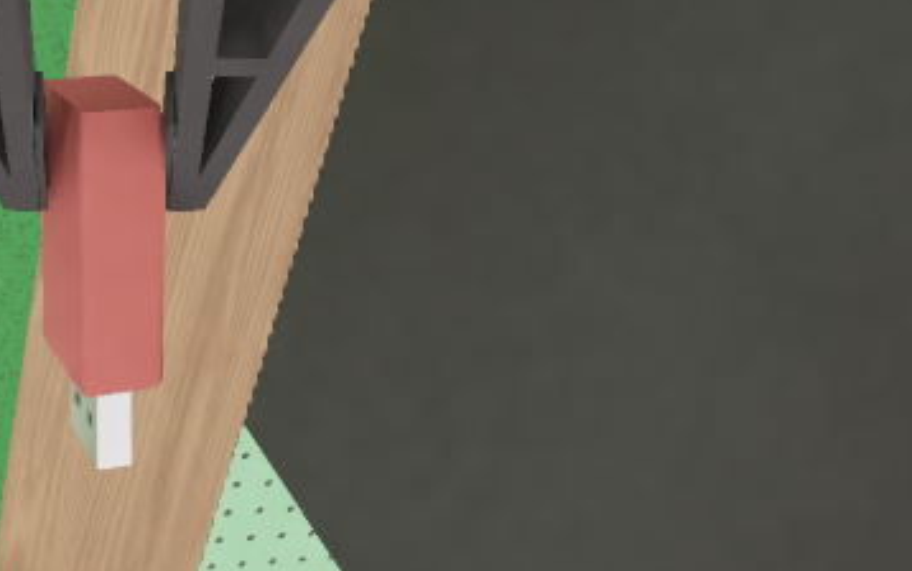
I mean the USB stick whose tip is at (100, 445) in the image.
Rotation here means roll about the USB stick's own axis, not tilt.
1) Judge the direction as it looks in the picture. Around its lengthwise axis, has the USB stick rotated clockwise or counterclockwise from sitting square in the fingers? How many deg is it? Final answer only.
counterclockwise, 18°

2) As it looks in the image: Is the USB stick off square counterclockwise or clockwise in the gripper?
counterclockwise

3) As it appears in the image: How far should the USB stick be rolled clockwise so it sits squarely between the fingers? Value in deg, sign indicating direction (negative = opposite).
18
